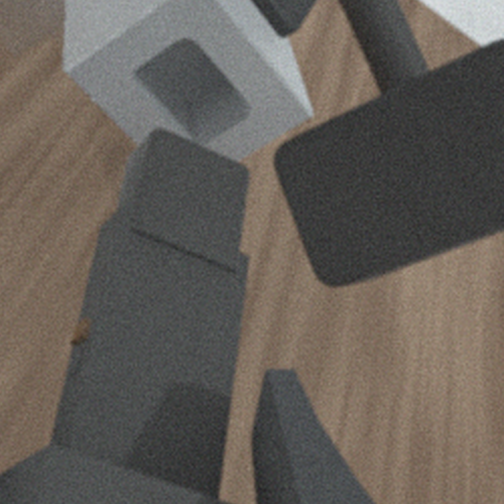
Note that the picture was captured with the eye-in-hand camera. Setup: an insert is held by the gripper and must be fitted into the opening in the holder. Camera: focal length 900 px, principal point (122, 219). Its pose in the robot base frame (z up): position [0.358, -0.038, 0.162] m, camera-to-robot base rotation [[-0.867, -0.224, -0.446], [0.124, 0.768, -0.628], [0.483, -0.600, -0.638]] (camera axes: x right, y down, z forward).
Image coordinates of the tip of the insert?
(189, 162)

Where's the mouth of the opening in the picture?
(191, 95)

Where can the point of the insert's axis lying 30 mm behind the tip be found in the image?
(147, 394)

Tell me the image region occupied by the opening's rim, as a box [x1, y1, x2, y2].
[124, 32, 256, 151]

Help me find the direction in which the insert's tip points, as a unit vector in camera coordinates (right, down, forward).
[0.18, -0.83, 0.52]

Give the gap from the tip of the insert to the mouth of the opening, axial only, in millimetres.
11.4 mm

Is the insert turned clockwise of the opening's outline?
No.

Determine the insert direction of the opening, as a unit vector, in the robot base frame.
[-0.16, -0.98, -0.10]

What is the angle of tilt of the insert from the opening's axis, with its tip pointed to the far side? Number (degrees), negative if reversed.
-14

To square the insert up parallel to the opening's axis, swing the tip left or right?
left

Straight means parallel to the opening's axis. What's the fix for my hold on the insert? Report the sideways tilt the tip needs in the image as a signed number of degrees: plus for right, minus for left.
-15°

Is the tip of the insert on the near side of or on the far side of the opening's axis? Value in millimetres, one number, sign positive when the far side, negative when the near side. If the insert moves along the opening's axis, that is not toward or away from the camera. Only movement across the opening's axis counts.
1.8

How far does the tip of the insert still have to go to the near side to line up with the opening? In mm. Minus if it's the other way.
1.8

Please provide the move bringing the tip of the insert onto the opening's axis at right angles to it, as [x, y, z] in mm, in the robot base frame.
[-0.1, -0.2, 2.4]

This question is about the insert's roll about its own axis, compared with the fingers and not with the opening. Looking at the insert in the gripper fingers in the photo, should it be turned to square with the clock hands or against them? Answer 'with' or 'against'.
against

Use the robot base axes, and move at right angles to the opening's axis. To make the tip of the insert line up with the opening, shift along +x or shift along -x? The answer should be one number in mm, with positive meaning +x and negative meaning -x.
-0.1

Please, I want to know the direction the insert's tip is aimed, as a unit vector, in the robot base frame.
[-0.21, -0.95, 0.25]

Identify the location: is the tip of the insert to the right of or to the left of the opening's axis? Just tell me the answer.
left

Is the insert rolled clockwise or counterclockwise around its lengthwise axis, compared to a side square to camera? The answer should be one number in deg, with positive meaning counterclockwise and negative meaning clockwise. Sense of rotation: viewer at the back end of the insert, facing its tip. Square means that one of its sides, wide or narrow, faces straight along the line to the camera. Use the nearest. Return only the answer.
-23

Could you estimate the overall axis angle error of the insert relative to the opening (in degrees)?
21 deg
